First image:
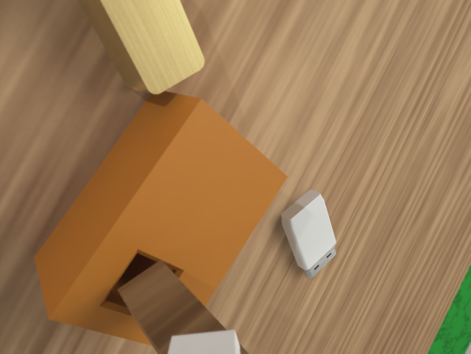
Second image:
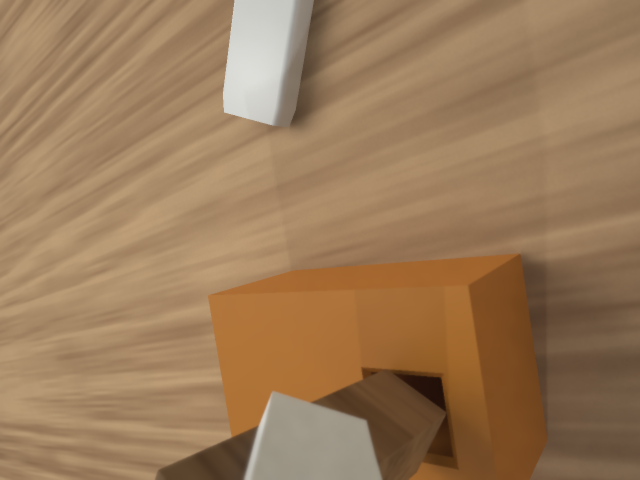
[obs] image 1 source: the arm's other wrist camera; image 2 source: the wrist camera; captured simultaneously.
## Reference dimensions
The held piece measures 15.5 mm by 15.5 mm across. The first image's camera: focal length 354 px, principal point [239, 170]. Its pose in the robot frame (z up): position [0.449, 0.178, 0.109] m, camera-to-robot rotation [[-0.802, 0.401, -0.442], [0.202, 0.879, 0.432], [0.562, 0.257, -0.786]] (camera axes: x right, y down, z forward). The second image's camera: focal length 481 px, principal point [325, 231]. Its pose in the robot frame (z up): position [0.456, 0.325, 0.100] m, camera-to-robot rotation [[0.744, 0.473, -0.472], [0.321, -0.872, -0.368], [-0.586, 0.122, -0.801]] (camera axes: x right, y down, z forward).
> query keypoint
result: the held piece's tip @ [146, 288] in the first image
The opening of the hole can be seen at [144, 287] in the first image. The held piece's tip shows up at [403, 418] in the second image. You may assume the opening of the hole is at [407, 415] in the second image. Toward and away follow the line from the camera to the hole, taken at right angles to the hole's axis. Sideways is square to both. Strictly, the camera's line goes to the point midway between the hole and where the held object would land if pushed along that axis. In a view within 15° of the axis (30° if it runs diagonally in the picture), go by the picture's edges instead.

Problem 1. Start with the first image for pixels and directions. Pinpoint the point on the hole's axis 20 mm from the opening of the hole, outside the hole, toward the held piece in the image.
[168, 323]

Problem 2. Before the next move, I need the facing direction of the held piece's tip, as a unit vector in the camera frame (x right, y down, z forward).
[-0.63, -0.33, 0.70]

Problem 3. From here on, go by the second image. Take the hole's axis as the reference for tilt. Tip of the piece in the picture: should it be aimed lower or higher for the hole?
higher

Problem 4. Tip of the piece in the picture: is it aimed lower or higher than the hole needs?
lower

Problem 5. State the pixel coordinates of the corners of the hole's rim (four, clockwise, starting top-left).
[367, 374], [438, 380], [450, 461], [379, 447]

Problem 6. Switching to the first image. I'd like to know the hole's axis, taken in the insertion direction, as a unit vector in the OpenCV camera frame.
[-0.56, -0.26, 0.79]

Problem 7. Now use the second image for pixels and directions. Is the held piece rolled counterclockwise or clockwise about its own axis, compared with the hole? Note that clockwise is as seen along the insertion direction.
clockwise

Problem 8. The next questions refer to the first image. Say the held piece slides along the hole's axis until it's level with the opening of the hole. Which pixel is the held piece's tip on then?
[144, 286]

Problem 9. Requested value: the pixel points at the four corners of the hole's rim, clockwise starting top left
[138, 254], [178, 272], [149, 316], [106, 303]

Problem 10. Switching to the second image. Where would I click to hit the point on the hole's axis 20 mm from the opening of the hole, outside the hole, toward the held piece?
[359, 461]

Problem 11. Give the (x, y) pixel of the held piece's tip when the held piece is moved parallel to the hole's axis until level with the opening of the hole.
[405, 415]

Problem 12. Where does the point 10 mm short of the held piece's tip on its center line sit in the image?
[380, 433]

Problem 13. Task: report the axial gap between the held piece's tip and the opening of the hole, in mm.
1.4 mm

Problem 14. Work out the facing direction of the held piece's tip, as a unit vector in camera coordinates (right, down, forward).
[0.59, 0.01, 0.81]

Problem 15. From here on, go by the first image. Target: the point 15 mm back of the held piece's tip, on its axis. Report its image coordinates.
[169, 316]

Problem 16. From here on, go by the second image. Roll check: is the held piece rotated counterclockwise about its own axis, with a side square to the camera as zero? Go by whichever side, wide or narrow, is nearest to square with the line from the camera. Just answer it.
yes
